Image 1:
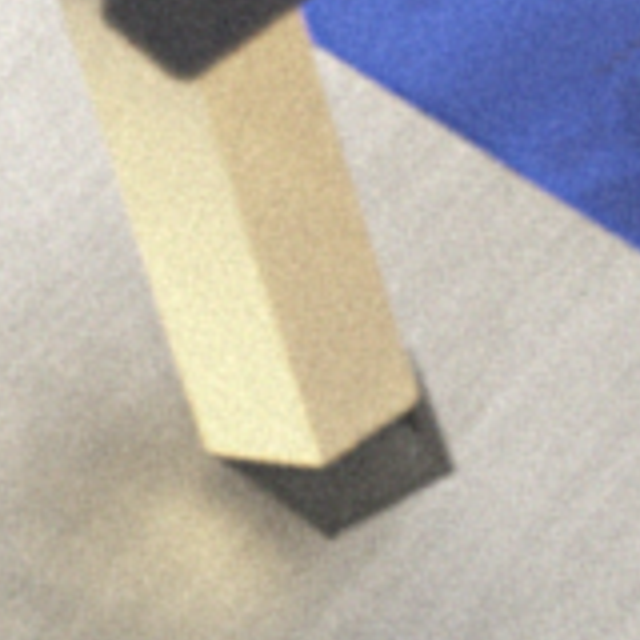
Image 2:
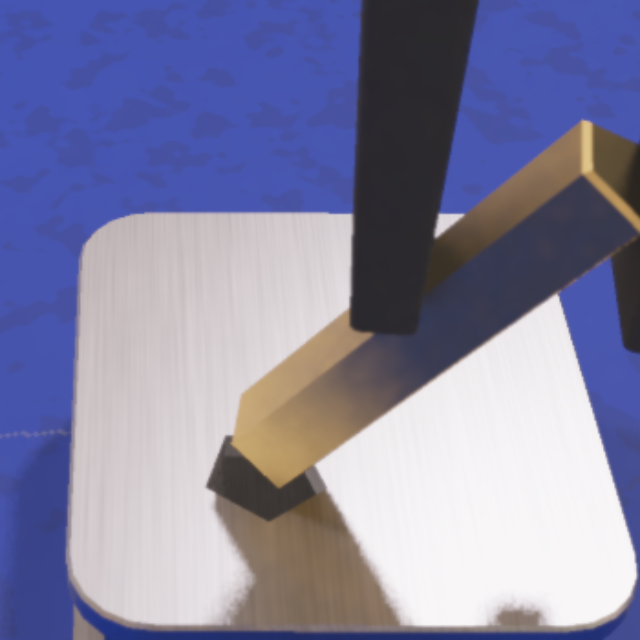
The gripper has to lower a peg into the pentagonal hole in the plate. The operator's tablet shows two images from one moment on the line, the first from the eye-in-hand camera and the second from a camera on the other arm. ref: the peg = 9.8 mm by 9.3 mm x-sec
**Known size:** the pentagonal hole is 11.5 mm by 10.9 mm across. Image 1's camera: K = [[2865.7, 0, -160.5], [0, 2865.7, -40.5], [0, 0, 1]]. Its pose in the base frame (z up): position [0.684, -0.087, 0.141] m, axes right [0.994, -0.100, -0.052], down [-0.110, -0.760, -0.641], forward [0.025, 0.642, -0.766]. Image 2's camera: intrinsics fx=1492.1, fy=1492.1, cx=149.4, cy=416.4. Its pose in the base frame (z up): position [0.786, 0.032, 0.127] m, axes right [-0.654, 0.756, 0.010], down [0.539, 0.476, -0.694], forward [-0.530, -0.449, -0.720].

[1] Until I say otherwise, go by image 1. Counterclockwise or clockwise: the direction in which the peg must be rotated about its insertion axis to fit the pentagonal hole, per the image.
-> clockwise

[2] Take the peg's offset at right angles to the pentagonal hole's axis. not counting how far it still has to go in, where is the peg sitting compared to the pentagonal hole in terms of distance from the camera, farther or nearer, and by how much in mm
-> nearer, 1 mm

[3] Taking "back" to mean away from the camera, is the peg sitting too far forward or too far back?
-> too far forward

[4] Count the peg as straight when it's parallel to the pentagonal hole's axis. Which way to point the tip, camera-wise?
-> Away from the camera.

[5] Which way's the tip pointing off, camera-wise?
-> Toward the camera.

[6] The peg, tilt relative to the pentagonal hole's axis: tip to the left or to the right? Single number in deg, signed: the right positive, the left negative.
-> +23

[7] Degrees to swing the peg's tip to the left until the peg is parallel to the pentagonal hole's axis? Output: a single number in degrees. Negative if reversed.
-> +23
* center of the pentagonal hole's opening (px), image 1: [332, 426]
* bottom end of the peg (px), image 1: [313, 413]
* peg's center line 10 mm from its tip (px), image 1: [252, 225]
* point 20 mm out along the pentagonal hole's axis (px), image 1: [371, 177]
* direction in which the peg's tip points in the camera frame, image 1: [0.32, 0.89, 0.32]
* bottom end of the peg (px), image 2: [269, 441]
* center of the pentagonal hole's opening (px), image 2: [265, 472]
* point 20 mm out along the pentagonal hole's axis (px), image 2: [280, 314]
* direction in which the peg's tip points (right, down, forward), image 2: [-0.54, 0.46, 0.70]
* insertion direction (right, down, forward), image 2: [-0.01, 0.69, 0.72]
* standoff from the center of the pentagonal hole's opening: 3 mm
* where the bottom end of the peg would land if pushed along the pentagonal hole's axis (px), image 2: [267, 461]
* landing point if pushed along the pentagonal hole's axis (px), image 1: [308, 443]
